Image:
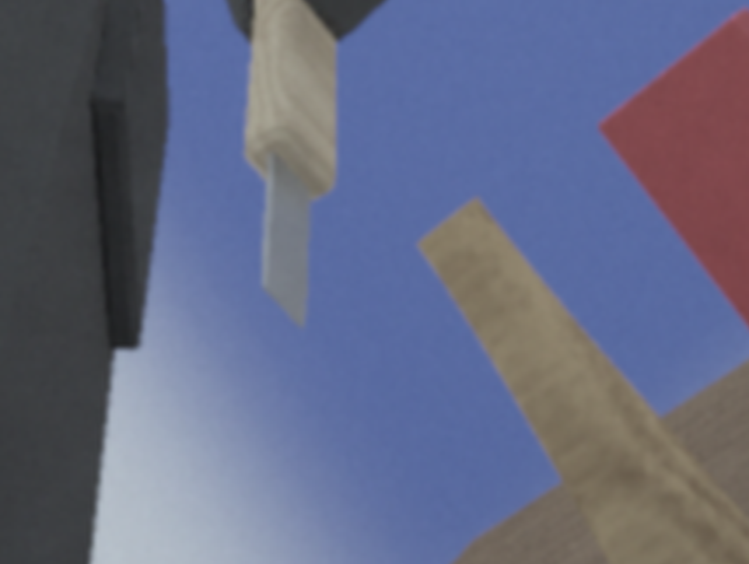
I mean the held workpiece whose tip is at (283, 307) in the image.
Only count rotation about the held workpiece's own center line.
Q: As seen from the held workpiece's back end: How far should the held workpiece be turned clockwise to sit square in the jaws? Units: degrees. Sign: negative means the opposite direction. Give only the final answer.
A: 4.5

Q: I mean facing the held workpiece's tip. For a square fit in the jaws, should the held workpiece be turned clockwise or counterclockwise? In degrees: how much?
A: 4.5 degrees counterclockwise
